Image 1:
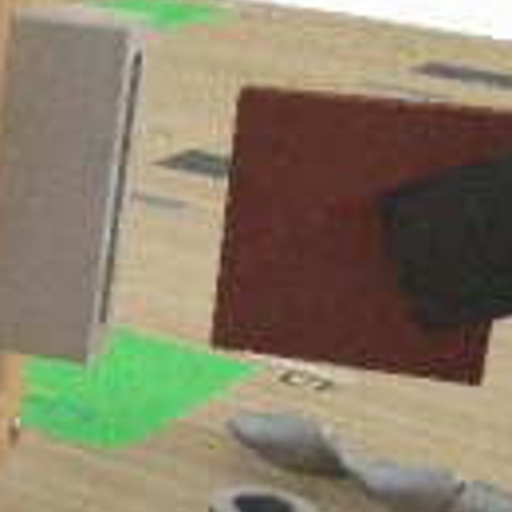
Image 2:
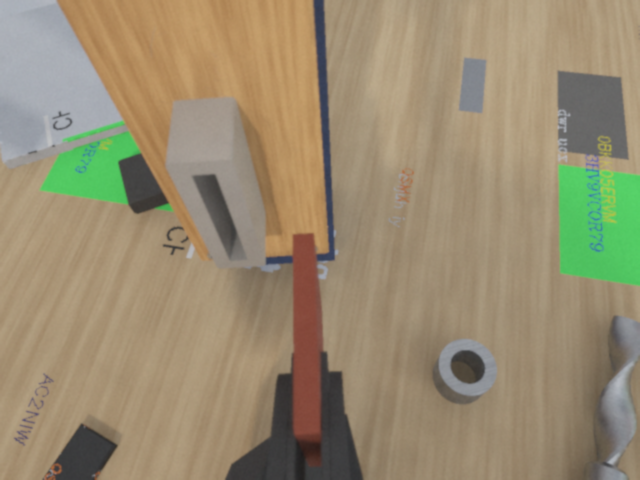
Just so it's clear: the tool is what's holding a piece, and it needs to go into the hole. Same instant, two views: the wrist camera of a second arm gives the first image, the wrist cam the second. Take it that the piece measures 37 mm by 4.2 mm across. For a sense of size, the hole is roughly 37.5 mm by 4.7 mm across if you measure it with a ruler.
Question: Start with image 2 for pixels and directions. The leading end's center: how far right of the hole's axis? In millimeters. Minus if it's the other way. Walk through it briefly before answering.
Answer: Leading end at (309, 276), hole at (223, 223)
Gap along the axis ≈ 11.5 mm
Pushed straight in, it lands at (307, 231)
Its miss has a component of 83.9 px right
Scale that way ≈ 4.36 px/mm
Offset = 83.9 / 4.36 = 19.2 mm
Answer: 19.2
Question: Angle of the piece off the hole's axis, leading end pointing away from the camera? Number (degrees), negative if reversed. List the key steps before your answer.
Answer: If it were straight, the piece would be seen about 65° from end-on
It's seen about 63° from end-on
Its tail end leans 65 - 63 = 2° toward the camera, so its leading end points away from the camera
Answer: 2
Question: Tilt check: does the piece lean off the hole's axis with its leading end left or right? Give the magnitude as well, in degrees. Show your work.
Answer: Leading end at (309, 276)
30 mm back along its center line: (312, 414)
If it were straight, that would be at (315, 415)
The difference has a component of 2.8 px left
At about 5.1 px/mm, that's 2.8 / 5.1 = 0.5 mm
Its tail end leans asin(0.5 / 30) = 1° that way, so its leading end points right
Answer: Right, 1°
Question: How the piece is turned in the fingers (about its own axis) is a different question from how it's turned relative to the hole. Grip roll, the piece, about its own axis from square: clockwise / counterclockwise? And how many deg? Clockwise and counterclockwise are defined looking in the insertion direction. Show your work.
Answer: Across its leading end, its midline runs from (300, 276) to (318, 275)
Square in the fingers, that would run from (300, 276) to (318, 275)
So it's rolled about 0°
Answer: 0°
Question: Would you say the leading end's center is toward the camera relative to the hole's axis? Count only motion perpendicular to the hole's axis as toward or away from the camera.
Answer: No
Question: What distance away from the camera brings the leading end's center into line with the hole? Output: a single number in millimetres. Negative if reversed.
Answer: -3.6
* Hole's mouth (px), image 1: (119, 193)
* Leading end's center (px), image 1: (226, 218)
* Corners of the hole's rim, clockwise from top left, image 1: (133, 55), (142, 49), (106, 321), (97, 331)
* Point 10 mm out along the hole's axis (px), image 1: (193, 205)
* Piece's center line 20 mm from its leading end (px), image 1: (372, 236)
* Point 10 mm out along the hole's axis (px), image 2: (221, 263)
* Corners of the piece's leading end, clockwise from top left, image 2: (292, 233), (314, 232), (322, 308), (305, 309)
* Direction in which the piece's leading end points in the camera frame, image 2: [-0.03, -0.85, 0.52]
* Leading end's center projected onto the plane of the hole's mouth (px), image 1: (146, 206)
